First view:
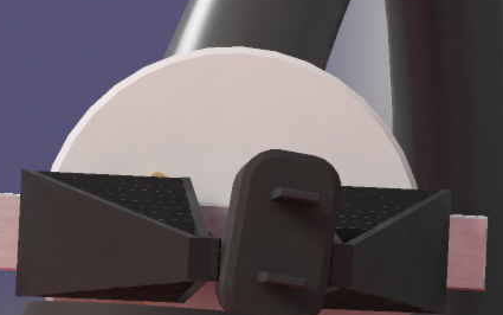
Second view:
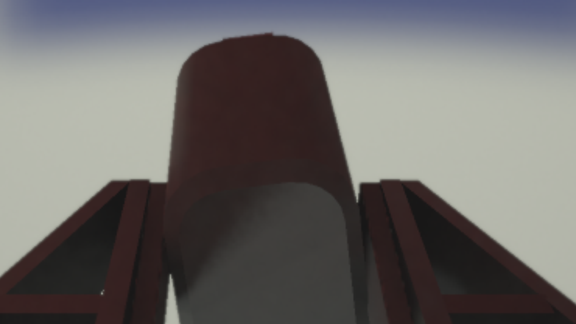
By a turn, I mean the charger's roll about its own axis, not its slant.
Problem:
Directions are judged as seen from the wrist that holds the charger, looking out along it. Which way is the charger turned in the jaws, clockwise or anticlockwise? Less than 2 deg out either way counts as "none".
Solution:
Anticlockwise
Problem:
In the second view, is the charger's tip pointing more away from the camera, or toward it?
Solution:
Away
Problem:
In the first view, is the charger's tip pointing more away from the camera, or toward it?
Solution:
Toward
